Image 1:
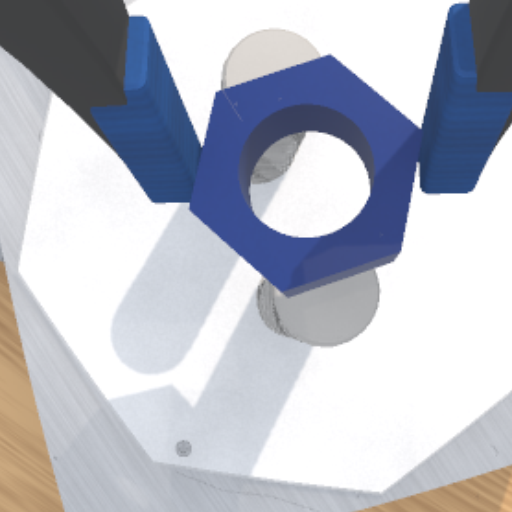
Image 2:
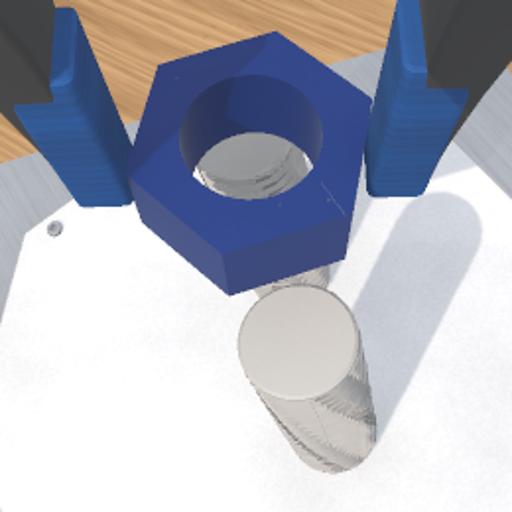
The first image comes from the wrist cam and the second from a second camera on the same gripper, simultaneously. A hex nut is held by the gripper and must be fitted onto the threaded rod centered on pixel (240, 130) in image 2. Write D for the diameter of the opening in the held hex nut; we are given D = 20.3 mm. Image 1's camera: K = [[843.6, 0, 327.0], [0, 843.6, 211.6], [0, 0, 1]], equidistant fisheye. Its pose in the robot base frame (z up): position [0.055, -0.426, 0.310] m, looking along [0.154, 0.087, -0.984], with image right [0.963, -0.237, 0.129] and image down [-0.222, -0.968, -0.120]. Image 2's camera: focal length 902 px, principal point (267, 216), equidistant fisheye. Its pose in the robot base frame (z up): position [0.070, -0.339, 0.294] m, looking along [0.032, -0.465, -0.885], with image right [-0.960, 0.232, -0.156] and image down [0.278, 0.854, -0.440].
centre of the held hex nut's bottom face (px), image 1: (309, 190)
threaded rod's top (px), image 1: (327, 292)
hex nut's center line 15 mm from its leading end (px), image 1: (306, 172)
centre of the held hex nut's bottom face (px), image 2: (254, 188)
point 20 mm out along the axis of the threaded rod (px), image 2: (217, 64)
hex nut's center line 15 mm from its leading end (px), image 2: (251, 141)
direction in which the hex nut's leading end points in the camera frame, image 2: [0.02, 0.42, 0.91]
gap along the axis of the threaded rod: 9 mm
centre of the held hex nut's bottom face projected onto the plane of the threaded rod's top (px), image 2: (263, 214)
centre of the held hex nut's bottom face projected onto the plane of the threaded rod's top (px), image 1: (304, 197)
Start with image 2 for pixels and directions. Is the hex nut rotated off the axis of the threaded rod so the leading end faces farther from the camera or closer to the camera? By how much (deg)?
farther, 4 degrees
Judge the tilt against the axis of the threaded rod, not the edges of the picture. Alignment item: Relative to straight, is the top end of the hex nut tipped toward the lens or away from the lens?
The top end is tipped 4° toward the lens.
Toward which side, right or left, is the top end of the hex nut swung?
right
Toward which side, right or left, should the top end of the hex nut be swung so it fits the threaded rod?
left
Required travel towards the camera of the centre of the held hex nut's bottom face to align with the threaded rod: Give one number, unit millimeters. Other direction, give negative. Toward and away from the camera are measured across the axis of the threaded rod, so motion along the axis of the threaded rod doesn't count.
-17
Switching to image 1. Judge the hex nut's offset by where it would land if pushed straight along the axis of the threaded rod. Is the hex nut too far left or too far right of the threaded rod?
left
